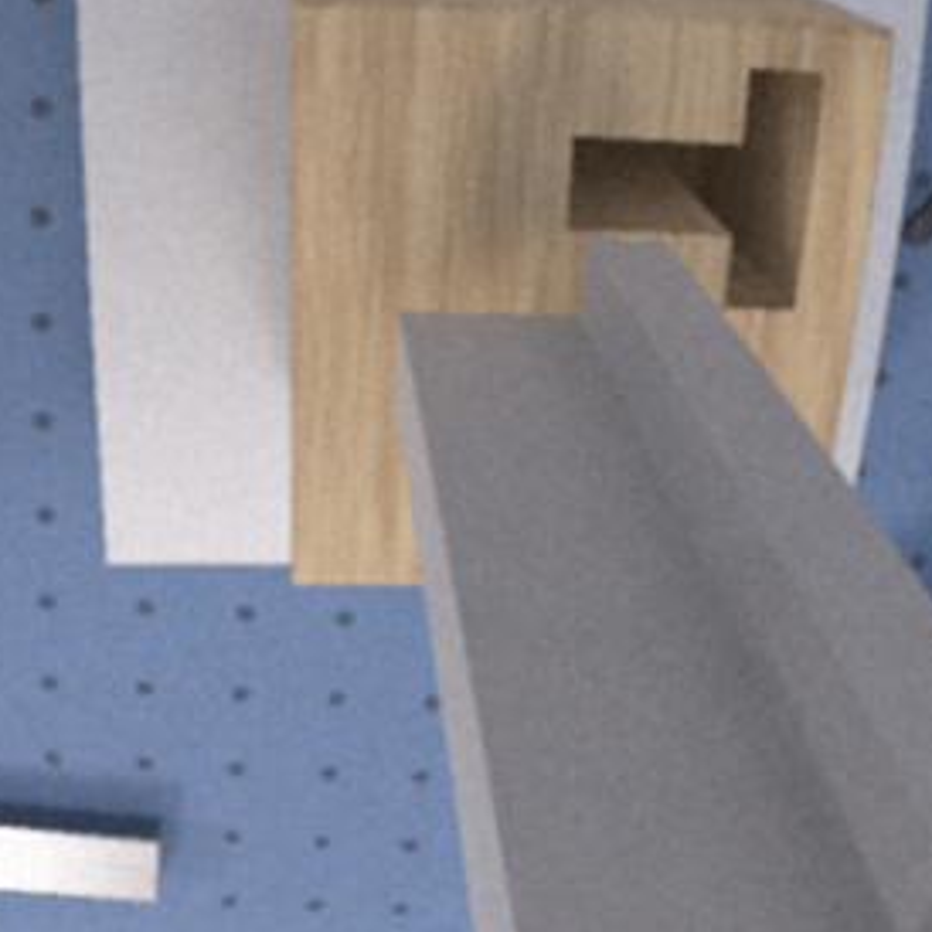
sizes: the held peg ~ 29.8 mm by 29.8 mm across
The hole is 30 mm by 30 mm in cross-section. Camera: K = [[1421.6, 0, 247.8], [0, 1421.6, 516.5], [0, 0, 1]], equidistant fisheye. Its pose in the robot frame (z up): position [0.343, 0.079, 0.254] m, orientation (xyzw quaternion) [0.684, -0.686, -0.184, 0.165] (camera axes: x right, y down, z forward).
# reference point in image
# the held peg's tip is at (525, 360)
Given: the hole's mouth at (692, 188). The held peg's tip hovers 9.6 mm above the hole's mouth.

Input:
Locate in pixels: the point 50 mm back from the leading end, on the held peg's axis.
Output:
(614, 589)
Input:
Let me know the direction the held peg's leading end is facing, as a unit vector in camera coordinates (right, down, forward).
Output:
[0.02, -0.48, 0.88]
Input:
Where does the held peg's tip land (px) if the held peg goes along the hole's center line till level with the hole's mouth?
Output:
(513, 330)
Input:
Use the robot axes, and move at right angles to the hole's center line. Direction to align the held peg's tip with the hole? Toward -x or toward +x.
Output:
+x
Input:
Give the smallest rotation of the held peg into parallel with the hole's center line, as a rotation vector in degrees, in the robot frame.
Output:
[0, 0, 0]
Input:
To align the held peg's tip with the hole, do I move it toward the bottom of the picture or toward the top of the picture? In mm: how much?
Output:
Up, 18.6 mm
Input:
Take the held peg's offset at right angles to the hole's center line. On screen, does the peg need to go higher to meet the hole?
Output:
Yes
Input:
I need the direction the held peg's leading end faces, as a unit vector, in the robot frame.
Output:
[0.00, 0.00, -1.00]
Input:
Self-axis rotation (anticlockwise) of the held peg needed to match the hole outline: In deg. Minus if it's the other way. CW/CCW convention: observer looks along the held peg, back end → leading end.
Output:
0.6
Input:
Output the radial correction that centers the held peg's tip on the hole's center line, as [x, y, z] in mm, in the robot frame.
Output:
[18.4, -20.5, 0.0]
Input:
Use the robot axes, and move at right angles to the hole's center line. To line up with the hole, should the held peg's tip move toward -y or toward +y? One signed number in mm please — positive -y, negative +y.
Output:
20.5
